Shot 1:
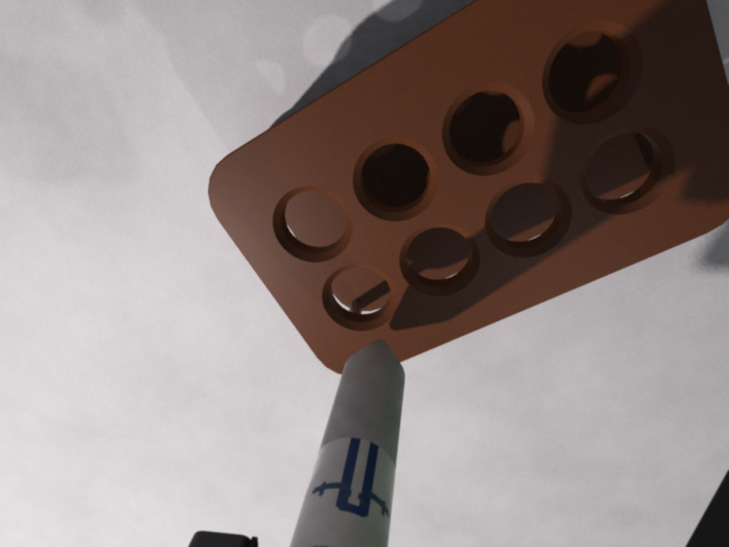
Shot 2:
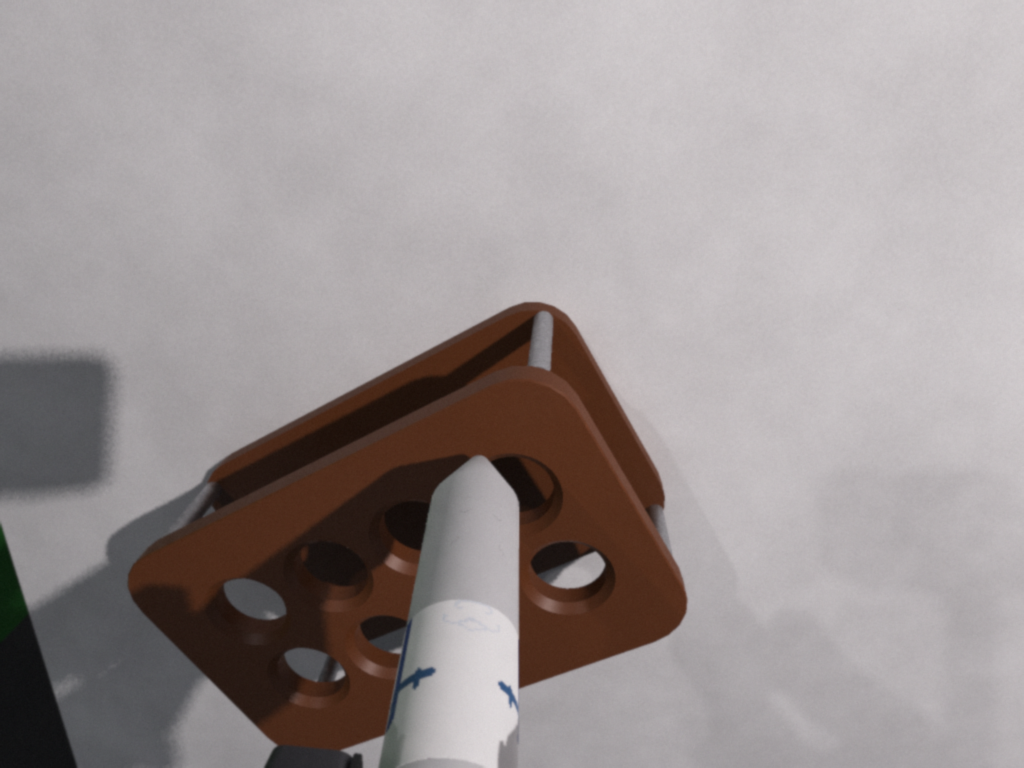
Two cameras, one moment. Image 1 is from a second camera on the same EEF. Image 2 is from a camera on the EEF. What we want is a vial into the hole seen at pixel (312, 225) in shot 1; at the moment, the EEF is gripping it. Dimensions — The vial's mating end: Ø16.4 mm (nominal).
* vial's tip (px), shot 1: (380, 345)
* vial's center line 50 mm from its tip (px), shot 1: (352, 482)
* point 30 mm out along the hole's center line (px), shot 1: (288, 272)
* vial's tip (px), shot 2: (479, 463)
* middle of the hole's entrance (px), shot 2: (567, 578)
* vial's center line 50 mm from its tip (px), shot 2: (459, 662)
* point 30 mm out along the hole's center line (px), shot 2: (567, 685)
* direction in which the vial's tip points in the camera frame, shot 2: [0.01, -0.45, 0.89]
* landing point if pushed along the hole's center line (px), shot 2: (482, 449)
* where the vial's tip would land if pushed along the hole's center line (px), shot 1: (381, 334)
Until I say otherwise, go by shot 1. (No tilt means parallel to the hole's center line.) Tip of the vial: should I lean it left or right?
Left.
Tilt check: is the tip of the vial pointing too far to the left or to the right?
right
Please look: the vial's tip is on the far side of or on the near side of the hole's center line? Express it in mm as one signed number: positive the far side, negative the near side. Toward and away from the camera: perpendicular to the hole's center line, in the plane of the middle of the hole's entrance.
29
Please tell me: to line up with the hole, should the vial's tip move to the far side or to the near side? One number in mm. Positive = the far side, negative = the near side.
-29
